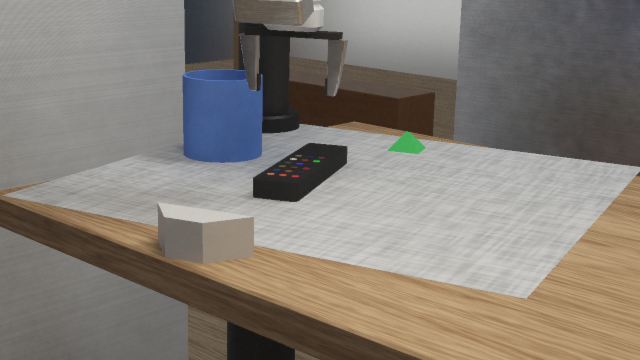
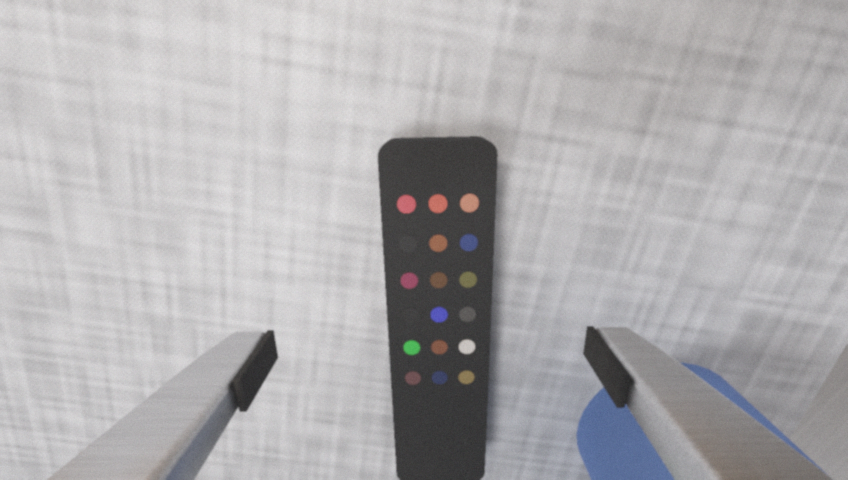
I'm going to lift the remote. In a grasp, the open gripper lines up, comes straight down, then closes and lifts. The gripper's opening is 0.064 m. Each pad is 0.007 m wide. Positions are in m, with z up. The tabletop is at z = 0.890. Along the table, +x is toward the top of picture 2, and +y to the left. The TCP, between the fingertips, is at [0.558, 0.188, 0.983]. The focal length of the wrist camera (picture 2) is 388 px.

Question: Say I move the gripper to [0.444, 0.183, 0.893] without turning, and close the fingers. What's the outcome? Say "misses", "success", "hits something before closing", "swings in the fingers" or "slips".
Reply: success
